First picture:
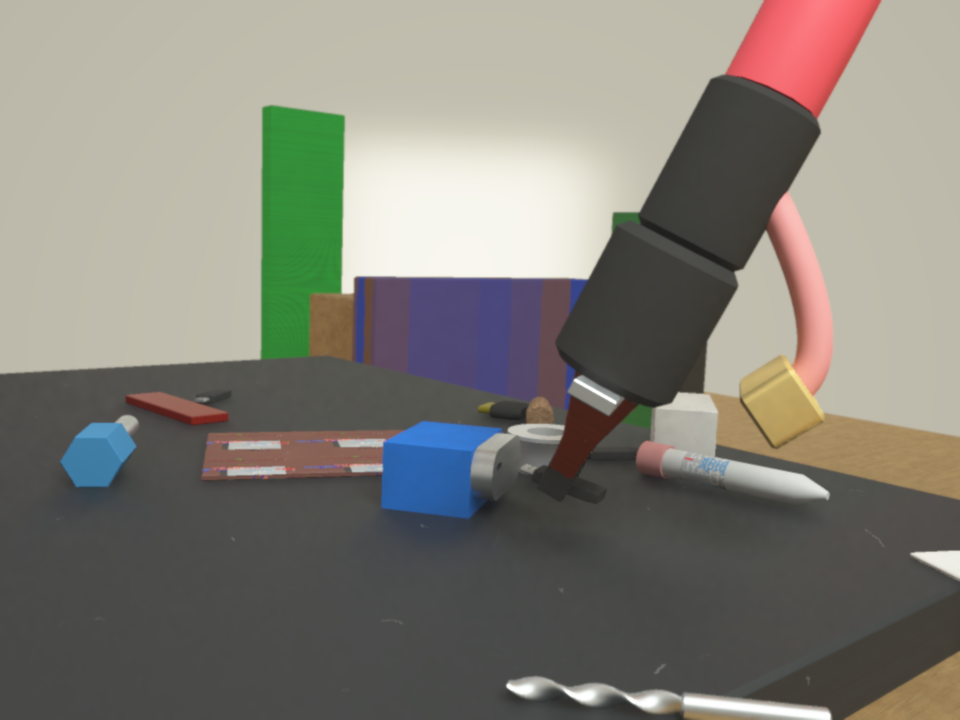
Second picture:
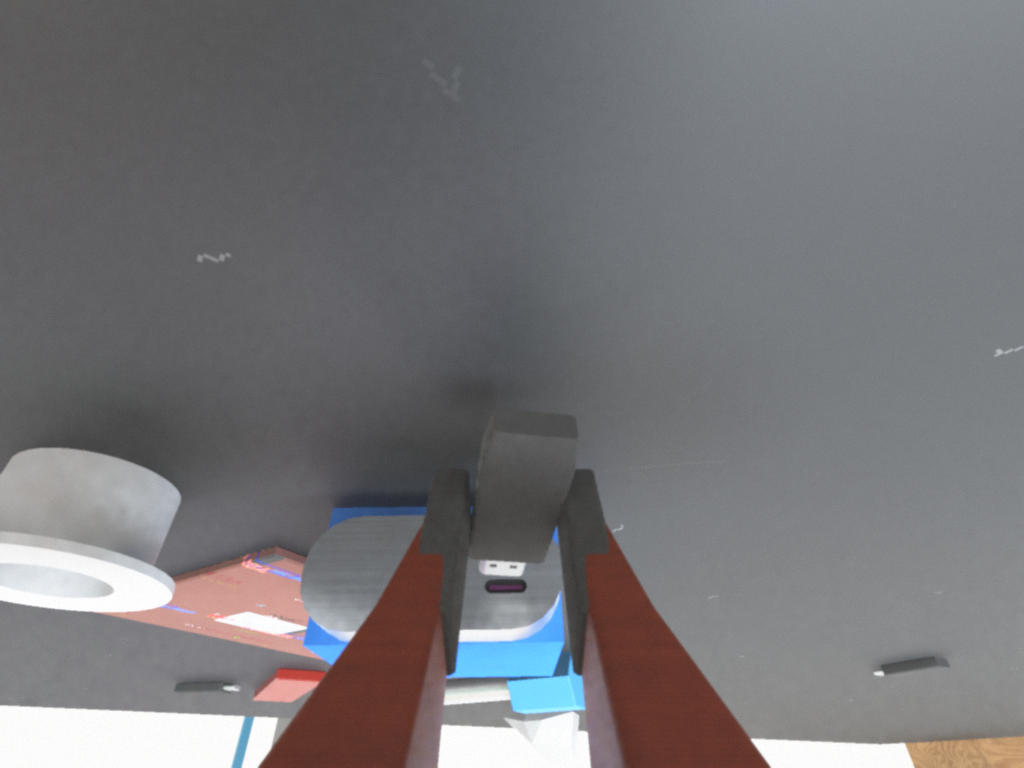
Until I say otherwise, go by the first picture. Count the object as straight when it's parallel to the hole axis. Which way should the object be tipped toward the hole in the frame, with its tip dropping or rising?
dropping

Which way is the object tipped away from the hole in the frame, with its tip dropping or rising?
rising

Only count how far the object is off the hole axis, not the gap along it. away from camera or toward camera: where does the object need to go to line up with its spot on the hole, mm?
toward camera, 0.6 mm

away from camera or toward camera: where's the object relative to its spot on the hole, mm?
away from camera, 0.6 mm

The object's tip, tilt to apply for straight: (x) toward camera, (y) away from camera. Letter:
x
